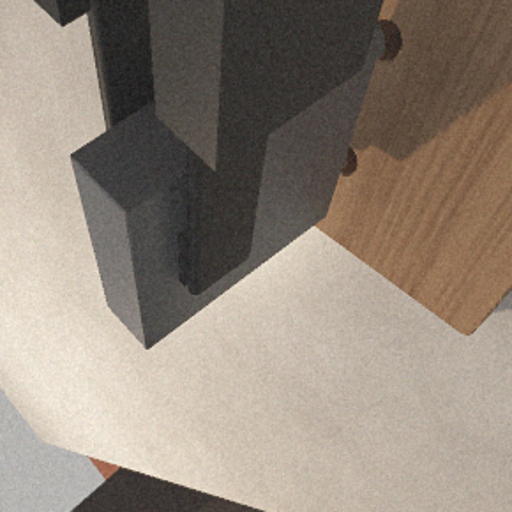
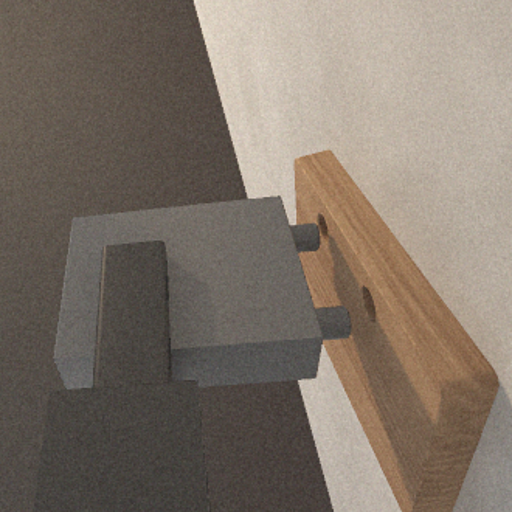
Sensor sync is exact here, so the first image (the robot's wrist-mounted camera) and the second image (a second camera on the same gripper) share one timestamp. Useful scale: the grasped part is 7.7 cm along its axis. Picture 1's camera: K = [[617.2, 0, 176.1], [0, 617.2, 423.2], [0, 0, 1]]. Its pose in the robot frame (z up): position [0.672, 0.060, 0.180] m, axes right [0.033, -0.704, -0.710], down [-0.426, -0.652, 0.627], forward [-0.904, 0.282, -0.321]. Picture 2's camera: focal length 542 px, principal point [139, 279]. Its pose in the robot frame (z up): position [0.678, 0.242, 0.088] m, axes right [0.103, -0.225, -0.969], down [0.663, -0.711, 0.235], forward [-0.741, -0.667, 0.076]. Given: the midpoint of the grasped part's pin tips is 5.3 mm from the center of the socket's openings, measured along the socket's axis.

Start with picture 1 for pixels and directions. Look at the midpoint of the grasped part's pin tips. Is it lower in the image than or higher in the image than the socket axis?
higher
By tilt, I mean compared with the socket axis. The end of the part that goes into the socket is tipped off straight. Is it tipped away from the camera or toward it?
toward
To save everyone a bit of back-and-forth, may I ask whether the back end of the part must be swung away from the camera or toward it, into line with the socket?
Toward
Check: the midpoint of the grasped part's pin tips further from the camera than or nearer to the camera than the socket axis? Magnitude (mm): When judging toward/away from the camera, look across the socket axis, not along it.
nearer, 3.4 mm
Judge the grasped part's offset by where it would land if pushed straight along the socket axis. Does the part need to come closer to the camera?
No.
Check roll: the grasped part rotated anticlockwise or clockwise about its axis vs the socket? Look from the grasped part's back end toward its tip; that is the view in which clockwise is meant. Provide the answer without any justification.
clockwise
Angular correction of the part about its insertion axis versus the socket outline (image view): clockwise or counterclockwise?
counterclockwise
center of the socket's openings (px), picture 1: [361, 106]
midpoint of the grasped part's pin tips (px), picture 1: [353, 101]
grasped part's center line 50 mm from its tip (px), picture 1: [203, 207]
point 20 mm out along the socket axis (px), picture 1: [312, 143]
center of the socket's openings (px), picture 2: [343, 262]
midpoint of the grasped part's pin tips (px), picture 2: [330, 276]
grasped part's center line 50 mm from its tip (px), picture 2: [158, 291]
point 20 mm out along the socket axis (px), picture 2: [276, 278]
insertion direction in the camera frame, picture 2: [0.97, -0.23, -0.08]
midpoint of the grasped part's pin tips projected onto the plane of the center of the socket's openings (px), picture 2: [349, 271]
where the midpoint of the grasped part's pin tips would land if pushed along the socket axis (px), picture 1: [365, 91]
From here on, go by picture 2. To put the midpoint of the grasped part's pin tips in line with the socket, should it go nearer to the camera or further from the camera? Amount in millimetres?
further, 3.0 mm
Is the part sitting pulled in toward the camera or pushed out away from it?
Pulled in toward the camera, 3.0 mm.
